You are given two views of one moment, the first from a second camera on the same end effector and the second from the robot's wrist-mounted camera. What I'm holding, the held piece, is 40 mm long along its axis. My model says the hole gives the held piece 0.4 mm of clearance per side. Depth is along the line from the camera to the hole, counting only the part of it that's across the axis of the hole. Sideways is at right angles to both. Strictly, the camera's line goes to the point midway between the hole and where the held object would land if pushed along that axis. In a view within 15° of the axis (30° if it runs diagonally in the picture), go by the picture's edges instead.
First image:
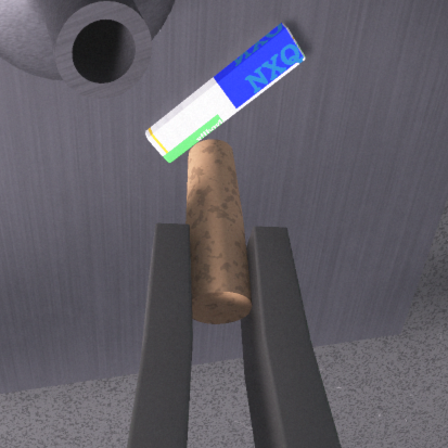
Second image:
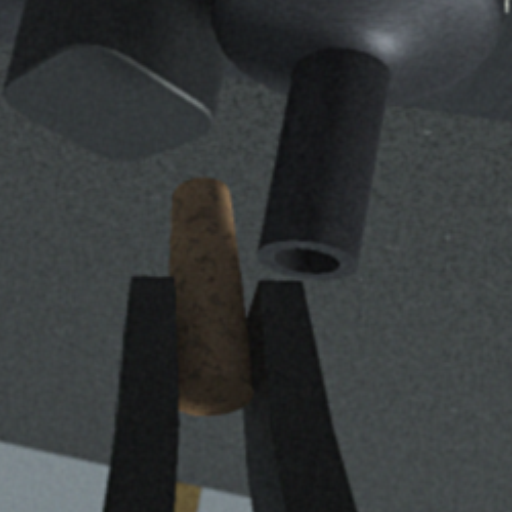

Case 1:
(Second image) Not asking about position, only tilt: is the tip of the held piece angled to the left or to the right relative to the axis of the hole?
left
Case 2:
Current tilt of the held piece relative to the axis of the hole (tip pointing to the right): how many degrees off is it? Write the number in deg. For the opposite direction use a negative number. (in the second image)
-12
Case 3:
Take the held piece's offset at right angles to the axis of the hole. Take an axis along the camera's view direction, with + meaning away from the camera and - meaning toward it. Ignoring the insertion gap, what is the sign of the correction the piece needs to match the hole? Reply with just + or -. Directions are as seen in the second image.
+
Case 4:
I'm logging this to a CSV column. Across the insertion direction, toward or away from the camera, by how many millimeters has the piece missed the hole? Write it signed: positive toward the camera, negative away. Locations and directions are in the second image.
26.4
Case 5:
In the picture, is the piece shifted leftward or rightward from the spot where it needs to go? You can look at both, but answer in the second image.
It's shifted leftward.
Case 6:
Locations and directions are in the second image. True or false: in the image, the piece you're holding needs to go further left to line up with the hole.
False
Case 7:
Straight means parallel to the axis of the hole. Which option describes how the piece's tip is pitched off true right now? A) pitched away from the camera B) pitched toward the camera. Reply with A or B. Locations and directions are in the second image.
A
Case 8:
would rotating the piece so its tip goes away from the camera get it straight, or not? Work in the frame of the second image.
no
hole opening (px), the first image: (103, 52)
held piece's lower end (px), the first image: (210, 154)
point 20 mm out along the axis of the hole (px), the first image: (121, 97)
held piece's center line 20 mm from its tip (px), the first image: (214, 227)
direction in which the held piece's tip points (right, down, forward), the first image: [0.04, -0.88, 0.48]
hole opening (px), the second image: (306, 261)
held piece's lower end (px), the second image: (200, 196)
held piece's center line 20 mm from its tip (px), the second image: (205, 291)
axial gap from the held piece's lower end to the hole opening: 0.19 cm
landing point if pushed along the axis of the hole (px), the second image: (202, 186)
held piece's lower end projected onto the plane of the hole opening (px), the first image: (208, 150)
